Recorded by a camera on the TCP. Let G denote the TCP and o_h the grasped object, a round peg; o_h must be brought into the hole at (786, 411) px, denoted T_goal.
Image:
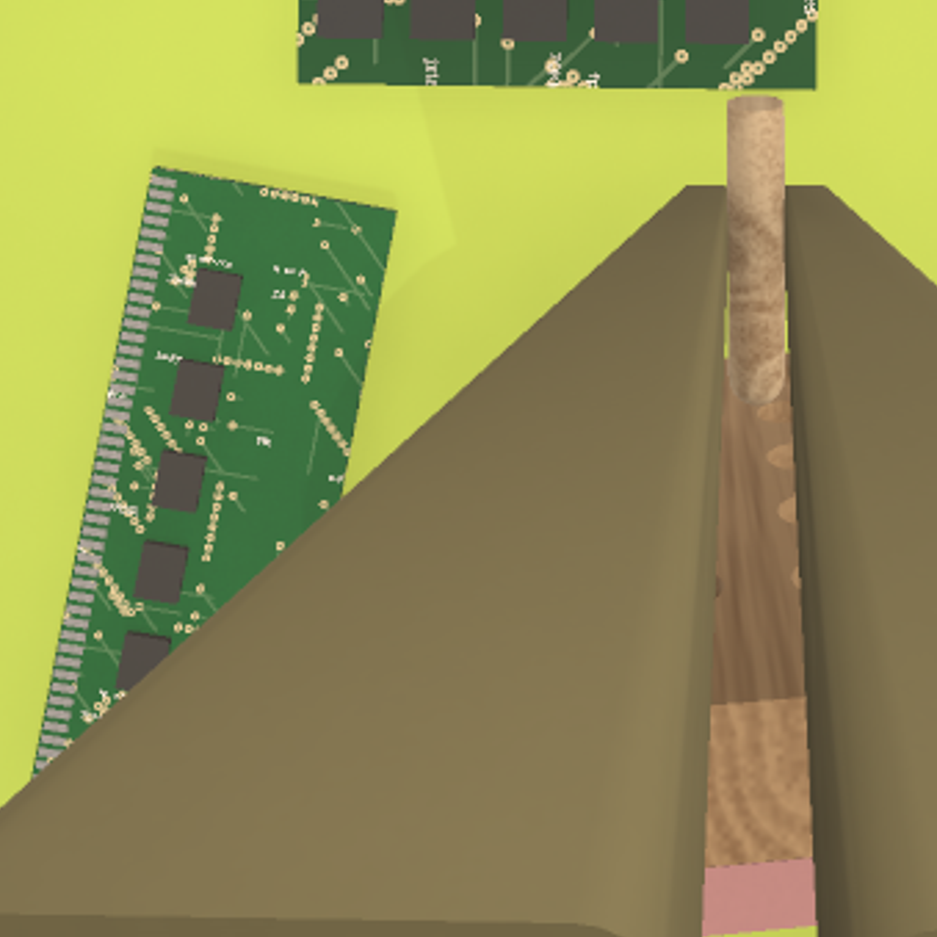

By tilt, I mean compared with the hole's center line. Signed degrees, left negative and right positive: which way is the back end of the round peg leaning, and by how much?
+3°
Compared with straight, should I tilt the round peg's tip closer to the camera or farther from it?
Closer to the camera.
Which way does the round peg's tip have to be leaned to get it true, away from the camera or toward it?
Toward
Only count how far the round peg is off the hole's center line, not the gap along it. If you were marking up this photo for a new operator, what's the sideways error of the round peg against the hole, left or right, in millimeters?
Left, 3.7 mm
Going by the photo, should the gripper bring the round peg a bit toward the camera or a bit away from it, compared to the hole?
A bit away from the camera, 5.4 mm.
